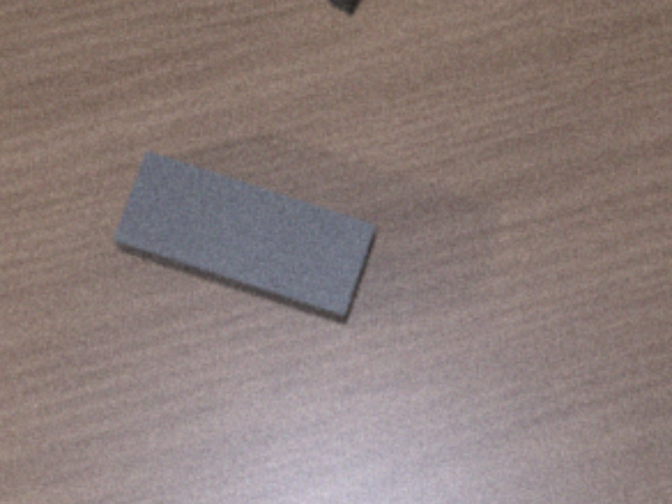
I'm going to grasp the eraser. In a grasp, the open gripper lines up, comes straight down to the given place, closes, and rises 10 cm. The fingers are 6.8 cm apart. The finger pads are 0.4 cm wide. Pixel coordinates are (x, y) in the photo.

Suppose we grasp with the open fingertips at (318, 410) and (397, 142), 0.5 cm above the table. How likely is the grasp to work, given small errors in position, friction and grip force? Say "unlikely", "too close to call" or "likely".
too close to call
